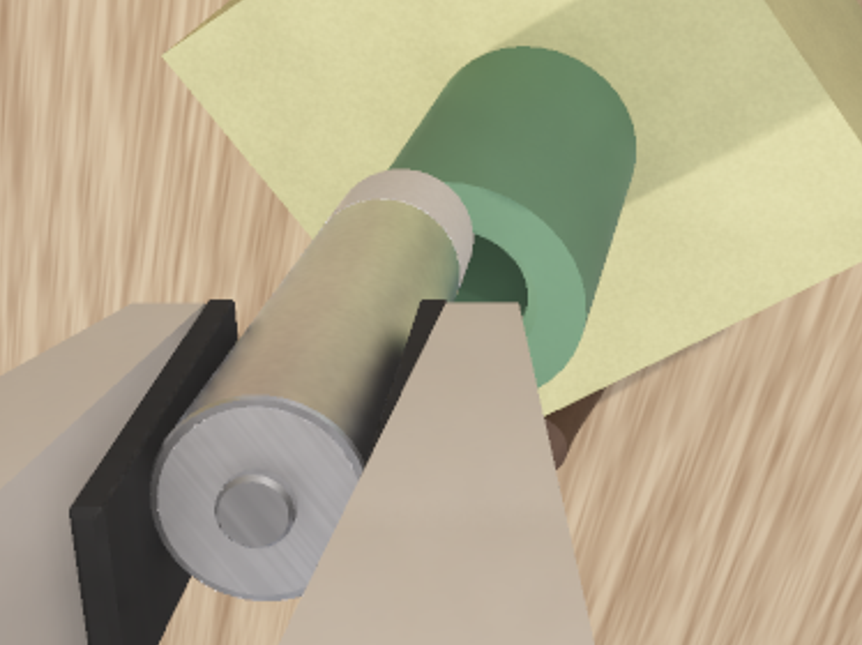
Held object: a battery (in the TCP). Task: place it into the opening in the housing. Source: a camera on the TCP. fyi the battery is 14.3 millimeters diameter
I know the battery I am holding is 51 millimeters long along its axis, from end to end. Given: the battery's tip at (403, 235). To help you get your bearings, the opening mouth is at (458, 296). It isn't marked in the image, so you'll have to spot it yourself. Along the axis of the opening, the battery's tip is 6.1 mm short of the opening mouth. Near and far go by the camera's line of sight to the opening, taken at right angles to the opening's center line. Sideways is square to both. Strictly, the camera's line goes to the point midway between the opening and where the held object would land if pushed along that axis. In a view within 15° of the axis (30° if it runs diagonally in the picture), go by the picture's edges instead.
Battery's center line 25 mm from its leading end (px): (348, 338)
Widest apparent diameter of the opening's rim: 136 px
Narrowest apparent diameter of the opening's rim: 111 px
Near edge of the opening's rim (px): (486, 246)
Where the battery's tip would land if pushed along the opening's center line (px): (421, 205)
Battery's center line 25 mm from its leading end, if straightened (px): (309, 391)
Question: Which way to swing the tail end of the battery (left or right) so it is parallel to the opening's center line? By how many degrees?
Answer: 2 degrees left
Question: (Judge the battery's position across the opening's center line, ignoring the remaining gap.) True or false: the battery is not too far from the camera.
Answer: True
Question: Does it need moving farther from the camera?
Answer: Yes.
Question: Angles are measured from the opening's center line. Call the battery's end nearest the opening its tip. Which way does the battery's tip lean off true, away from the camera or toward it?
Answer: Away
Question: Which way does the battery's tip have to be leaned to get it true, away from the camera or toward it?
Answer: Toward
